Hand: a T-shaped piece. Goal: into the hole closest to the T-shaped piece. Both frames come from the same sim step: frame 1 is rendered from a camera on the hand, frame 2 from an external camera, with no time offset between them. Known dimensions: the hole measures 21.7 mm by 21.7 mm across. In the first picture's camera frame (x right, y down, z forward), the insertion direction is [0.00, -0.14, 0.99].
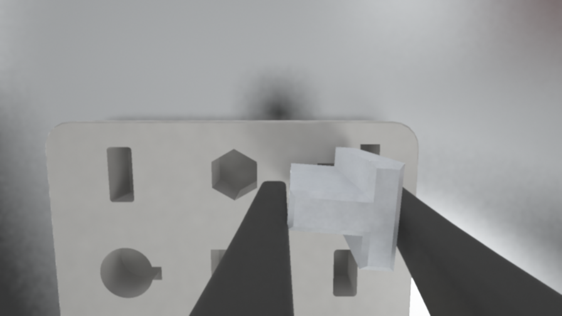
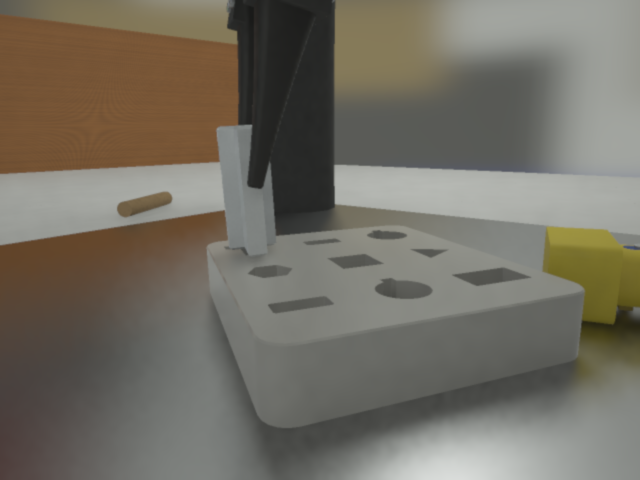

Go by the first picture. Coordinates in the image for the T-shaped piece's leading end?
(321, 176)
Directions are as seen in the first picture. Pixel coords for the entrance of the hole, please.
(348, 174)
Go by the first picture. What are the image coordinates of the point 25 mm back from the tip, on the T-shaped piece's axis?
(328, 188)
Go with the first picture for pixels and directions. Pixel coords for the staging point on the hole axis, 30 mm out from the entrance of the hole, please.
(370, 194)
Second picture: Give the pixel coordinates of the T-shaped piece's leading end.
(254, 250)
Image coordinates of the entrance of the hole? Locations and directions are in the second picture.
(250, 249)
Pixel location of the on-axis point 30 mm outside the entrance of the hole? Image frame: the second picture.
(246, 186)
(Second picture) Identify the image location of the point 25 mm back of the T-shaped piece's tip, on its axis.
(250, 196)
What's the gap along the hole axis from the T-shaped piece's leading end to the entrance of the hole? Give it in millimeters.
1.5 mm
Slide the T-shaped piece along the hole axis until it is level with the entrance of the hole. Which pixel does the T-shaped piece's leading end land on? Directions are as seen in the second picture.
(255, 253)
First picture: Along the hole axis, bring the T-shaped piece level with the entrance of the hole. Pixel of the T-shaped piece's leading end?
(320, 175)
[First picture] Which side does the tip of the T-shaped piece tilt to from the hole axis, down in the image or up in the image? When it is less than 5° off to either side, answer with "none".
none
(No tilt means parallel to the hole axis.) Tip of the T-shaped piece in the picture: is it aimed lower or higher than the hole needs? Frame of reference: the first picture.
lower
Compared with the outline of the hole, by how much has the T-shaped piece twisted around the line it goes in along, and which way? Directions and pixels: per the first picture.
Clockwise, 4°.
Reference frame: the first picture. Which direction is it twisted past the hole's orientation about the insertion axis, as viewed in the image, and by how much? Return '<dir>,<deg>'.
clockwise,4
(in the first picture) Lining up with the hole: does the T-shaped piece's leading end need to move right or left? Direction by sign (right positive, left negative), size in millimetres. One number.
+9.7
